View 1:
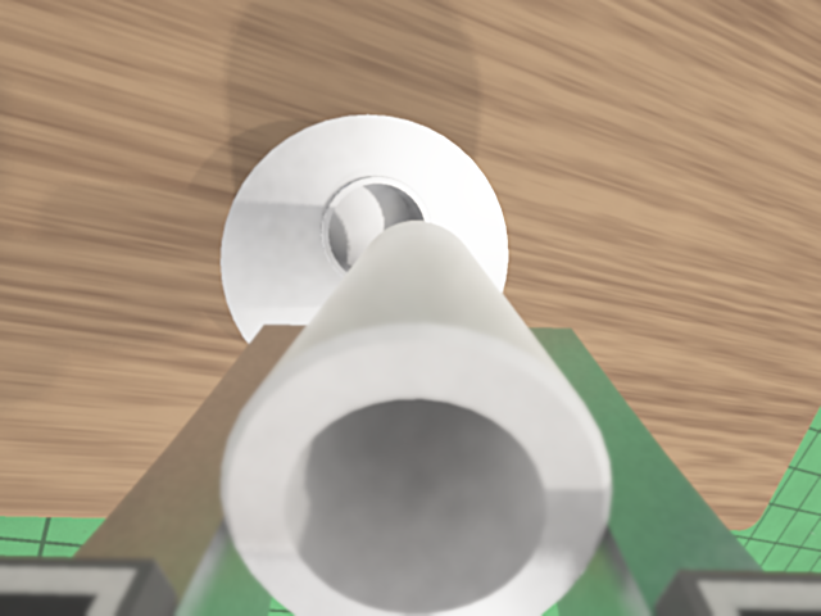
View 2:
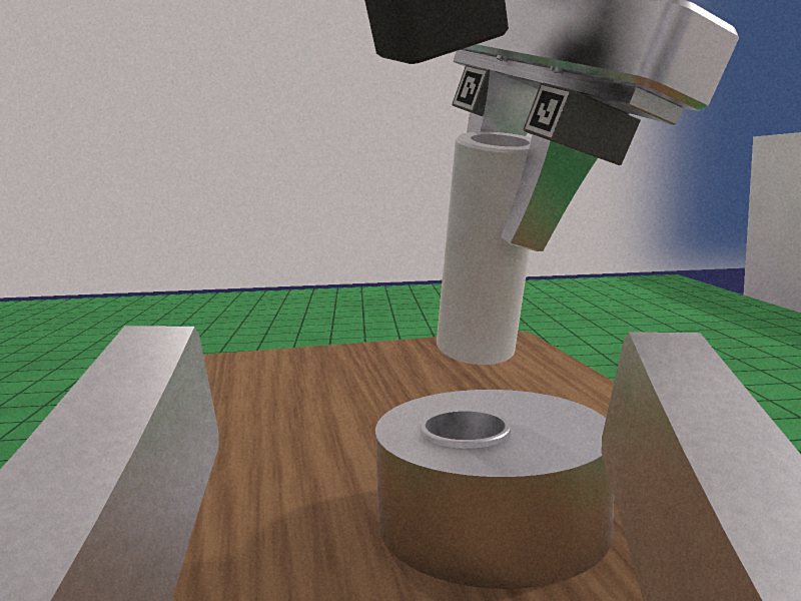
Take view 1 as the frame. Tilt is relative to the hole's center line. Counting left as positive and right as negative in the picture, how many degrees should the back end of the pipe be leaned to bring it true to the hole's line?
-14.9°
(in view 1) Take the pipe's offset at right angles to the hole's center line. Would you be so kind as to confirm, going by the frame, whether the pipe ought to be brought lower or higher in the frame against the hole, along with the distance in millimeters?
Higher, 8.5 mm
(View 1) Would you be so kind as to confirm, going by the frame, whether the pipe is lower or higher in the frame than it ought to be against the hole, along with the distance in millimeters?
Lower, 8.5 mm
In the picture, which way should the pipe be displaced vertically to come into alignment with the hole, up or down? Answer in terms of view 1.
Up
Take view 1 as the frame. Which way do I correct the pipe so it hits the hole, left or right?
left
